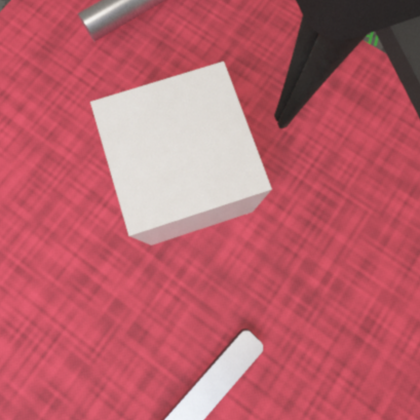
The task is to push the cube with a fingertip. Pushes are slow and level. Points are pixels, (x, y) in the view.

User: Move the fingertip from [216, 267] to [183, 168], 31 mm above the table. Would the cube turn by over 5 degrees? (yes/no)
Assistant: no
